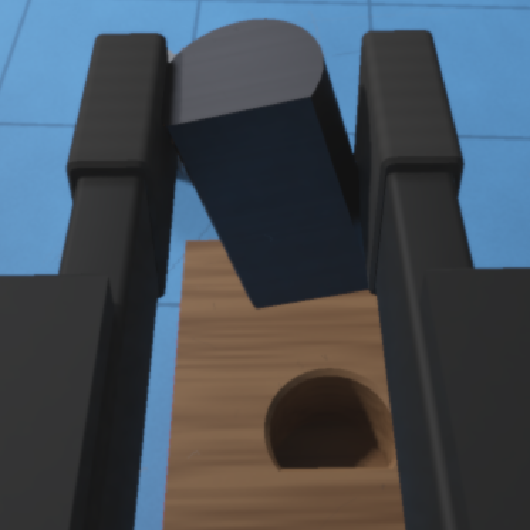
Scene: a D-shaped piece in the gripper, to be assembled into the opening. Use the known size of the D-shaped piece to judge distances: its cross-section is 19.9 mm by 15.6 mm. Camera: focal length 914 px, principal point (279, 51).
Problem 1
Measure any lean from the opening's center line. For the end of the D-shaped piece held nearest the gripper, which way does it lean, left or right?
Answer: left
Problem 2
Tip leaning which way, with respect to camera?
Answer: Away from the camera.
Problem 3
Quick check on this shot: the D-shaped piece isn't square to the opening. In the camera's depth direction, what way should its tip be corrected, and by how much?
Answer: Toward the camera, 4°
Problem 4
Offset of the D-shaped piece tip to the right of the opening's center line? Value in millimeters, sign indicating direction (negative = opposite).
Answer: -4
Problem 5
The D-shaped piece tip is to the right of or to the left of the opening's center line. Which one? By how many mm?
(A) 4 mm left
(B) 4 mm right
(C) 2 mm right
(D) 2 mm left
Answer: A
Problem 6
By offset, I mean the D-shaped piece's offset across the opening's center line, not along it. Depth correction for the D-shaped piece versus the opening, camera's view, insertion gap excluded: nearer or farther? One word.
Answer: nearer
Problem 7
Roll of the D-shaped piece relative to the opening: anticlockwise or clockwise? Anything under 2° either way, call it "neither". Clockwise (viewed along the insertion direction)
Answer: neither
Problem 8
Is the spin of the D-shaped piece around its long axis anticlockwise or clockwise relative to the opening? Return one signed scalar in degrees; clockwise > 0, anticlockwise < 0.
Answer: 0
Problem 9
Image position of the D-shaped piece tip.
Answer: (312, 264)
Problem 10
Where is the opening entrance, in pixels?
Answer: (332, 429)
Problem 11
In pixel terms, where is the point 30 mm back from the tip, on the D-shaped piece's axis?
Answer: (253, 116)
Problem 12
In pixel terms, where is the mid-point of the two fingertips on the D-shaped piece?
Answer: (265, 100)
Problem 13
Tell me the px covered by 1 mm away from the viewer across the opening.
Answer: 5.8
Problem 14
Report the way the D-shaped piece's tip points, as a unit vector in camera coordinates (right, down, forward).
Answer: [0.25, 0.73, 0.63]
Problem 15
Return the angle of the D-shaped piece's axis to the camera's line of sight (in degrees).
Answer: 38°
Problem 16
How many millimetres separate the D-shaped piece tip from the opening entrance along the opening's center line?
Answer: 37 mm
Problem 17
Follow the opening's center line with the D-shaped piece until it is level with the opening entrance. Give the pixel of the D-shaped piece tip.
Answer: (307, 408)
